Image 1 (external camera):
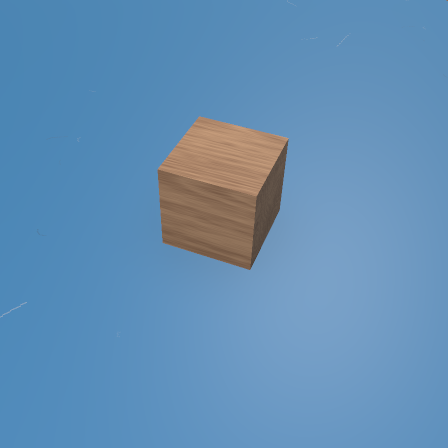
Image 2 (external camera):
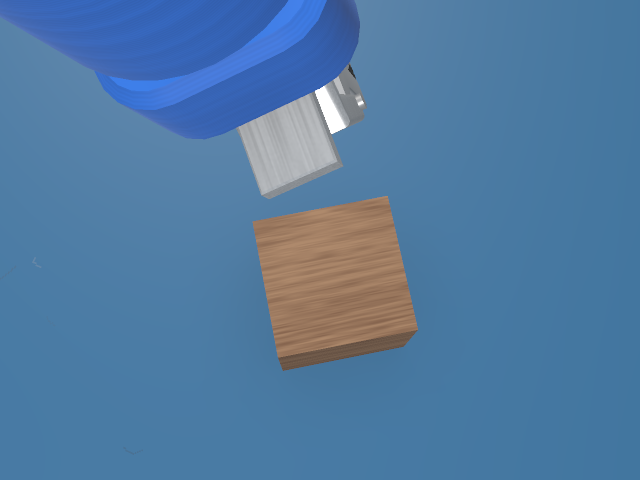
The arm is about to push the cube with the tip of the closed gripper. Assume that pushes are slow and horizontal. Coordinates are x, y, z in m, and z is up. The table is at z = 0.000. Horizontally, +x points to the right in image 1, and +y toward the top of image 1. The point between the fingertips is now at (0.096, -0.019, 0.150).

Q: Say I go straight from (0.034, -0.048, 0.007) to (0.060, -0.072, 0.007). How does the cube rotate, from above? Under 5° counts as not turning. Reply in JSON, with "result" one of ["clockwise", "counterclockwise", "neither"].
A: {"result": "counterclockwise"}
